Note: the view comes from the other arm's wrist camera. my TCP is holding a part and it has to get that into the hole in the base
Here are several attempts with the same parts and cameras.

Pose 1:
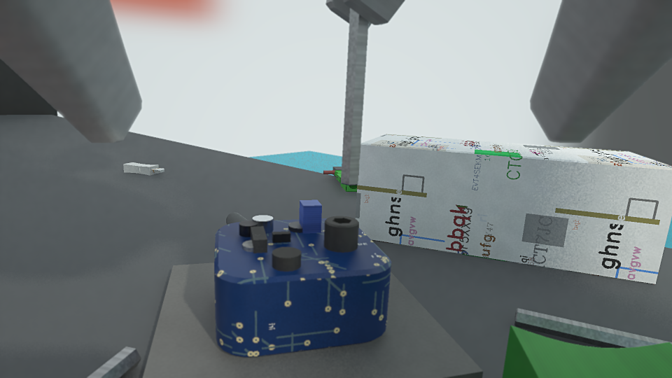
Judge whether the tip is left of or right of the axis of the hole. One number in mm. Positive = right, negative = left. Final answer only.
1.6

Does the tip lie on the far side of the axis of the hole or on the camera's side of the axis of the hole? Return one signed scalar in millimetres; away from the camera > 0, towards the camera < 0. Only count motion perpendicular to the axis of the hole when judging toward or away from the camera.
0.8
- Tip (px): x=349, y=183
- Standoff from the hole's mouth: 10.4 mm

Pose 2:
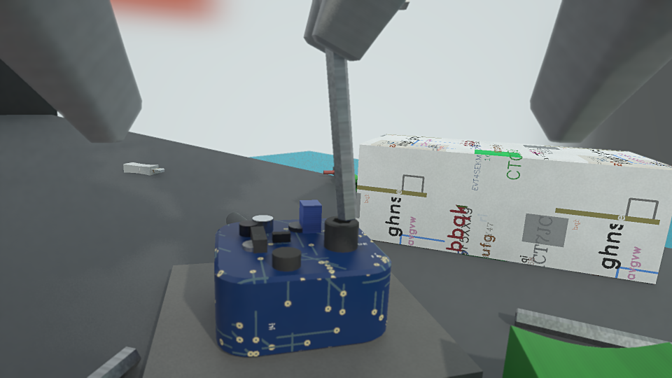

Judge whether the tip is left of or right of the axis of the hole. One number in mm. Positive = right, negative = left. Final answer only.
1.6

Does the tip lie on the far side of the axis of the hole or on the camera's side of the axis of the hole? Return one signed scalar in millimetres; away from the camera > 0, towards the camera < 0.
-4.6
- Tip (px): x=347, y=218
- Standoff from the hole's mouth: 2.1 mm

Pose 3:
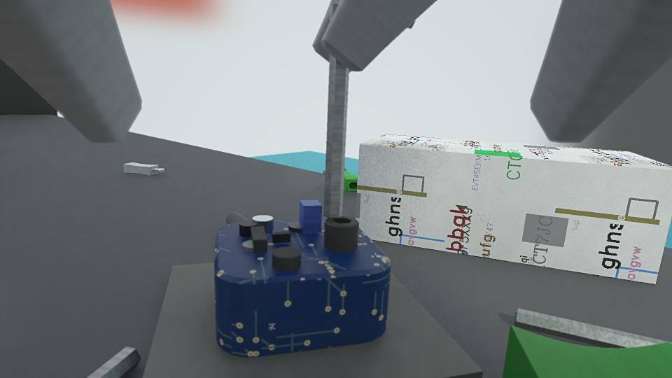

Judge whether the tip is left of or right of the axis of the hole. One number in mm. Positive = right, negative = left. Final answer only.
-2.6

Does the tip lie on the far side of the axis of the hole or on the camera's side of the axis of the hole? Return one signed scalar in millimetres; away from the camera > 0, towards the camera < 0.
3.2
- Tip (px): x=332, y=216
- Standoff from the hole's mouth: 0.1 mm

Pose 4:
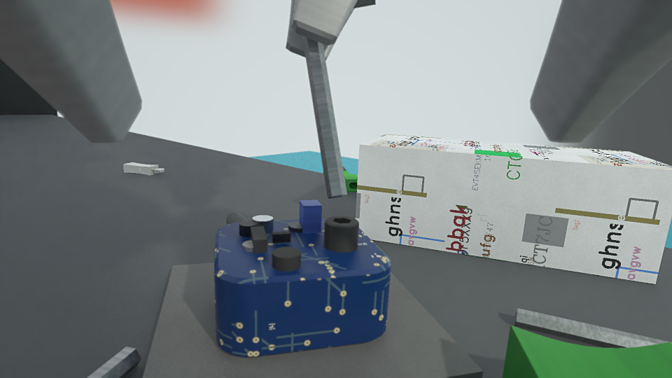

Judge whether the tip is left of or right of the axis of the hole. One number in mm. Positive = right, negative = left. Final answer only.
-1.5

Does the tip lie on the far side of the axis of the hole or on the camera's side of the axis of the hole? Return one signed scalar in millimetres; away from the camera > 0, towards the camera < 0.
-1.6
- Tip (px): x=337, y=197
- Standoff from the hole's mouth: 6.9 mm
